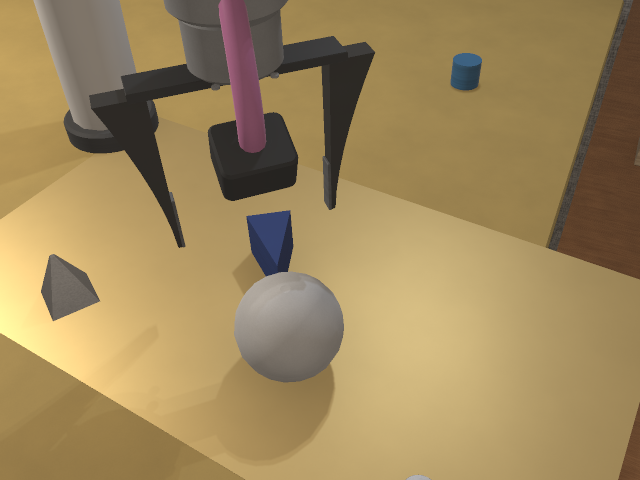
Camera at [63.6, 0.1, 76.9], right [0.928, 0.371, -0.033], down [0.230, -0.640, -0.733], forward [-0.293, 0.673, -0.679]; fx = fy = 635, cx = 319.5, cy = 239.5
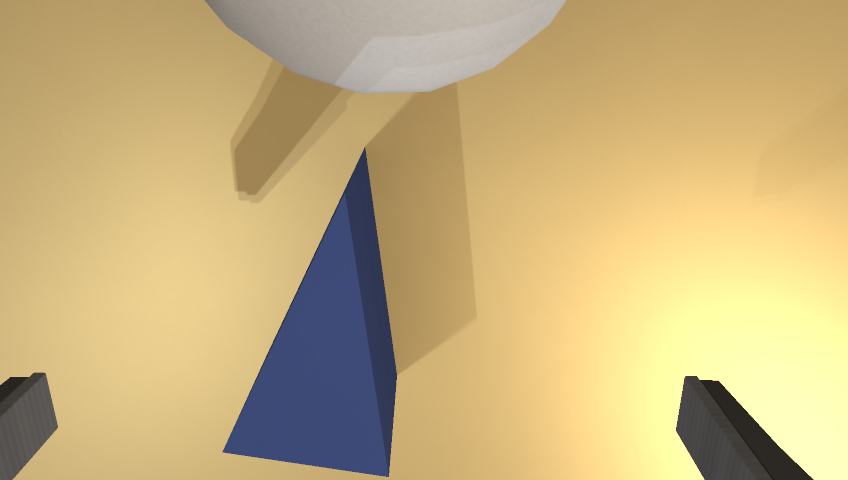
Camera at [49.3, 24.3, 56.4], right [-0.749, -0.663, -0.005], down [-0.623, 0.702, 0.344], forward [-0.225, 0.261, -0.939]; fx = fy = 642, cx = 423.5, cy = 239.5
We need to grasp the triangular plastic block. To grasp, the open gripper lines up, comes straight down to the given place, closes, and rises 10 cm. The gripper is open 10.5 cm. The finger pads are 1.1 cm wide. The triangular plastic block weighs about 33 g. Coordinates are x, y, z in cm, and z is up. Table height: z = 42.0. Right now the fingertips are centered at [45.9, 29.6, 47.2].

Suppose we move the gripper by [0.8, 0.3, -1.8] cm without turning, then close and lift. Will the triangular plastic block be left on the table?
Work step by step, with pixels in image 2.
Open fingertips: [61, 332] and [607, 335]
Their height above the table: 3.4 cm
Way in: clear.
The fingers overlap it by 0.4 cm from their tips.
Width at the pads: 2.0 cm
Once gripped, the pads press on it about 15° from head-on.
Weight: about 33 g
Center of mass: [331, 335], 0.9 cm horizontally from the middle of where it's gripped
The pads can hold that.
Answer: No.

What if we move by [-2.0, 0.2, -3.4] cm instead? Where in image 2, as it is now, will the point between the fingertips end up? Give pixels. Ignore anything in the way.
[442, 371]
